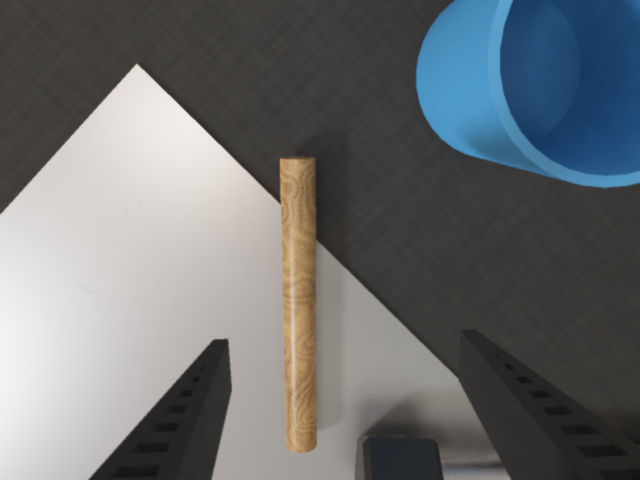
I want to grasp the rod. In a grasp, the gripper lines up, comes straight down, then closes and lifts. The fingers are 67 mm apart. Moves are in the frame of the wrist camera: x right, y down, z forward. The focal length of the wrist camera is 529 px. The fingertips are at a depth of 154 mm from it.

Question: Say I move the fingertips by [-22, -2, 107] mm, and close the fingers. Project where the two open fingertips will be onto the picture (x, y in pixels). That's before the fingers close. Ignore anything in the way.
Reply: [222, 308] and [358, 303]

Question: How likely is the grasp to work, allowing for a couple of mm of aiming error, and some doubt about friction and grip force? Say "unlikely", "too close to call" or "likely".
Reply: likely

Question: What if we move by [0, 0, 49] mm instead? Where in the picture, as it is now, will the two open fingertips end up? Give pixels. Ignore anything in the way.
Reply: [251, 333] and [426, 326]

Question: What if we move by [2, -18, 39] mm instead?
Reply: [253, 288] and [436, 282]

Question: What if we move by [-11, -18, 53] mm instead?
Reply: [225, 285] and [396, 279]

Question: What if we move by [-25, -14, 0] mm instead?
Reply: [143, 316] and [373, 307]

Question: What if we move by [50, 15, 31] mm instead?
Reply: [387, 386] and [576, 378]

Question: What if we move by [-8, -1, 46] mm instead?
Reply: [230, 332] and [406, 326]

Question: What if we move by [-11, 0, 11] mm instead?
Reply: [200, 356] and [415, 347]
